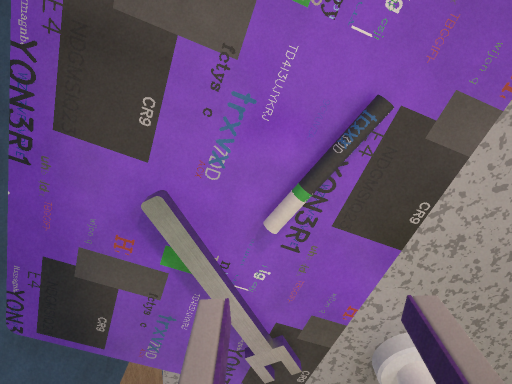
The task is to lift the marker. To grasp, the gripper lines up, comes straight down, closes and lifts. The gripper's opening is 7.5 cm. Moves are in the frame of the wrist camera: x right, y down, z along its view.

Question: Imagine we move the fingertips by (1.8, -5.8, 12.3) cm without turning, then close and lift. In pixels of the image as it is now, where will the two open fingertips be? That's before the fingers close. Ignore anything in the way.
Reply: (263, 184) and (349, 182)

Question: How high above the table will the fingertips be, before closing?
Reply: 0.5 cm

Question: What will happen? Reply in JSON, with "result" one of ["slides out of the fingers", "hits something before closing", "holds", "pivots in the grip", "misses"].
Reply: {"result": "holds"}

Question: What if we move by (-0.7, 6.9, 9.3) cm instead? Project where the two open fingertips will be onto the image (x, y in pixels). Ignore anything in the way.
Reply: (231, 350) and (330, 348)

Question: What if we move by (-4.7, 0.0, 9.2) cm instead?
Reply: (180, 259) and (278, 257)

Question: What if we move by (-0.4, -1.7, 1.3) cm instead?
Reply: (225, 264) and (381, 261)

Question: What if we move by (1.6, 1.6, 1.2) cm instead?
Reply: (265, 332) and (423, 329)

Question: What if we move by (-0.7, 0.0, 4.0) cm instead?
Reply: (224, 282) and (355, 279)

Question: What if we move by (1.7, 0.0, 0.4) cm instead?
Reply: (267, 306) and (435, 303)

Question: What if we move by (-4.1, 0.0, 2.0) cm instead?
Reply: (152, 293) and (300, 291)
